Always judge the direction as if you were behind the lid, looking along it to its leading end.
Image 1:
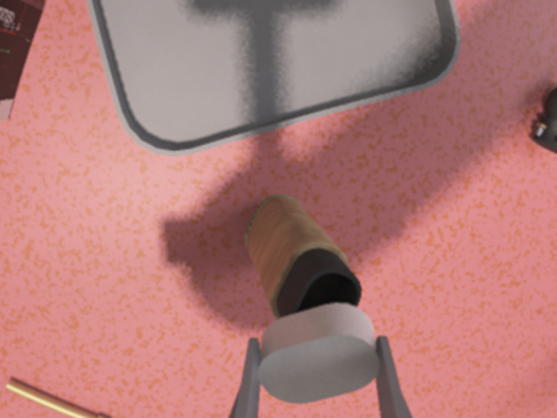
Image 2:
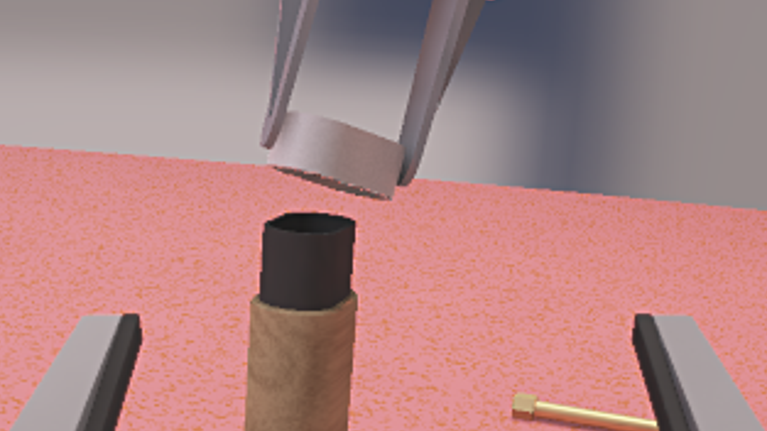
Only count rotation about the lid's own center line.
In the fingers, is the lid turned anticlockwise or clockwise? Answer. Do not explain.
Anticlockwise
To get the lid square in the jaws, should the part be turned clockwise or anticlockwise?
Clockwise
